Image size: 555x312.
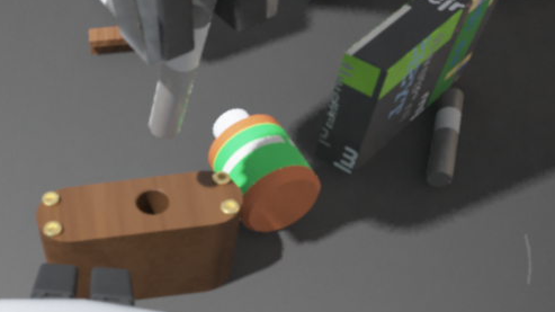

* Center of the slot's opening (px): x=152, y=201
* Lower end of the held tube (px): x=164, y=128
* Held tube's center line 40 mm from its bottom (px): x=191, y=16
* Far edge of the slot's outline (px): x=152, y=189
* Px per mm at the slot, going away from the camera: 2.2
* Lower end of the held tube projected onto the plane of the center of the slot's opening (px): x=162, y=196
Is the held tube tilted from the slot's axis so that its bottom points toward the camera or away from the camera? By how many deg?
Away, 5°
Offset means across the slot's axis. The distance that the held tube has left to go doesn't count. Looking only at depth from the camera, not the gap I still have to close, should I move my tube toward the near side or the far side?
Toward the near side.
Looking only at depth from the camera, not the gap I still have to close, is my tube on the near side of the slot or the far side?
It's on the far side.
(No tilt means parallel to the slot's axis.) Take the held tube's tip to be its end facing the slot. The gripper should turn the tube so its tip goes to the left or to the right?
So the tip goes to the right.
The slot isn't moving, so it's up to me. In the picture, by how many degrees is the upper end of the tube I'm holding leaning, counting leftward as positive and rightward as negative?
-9°
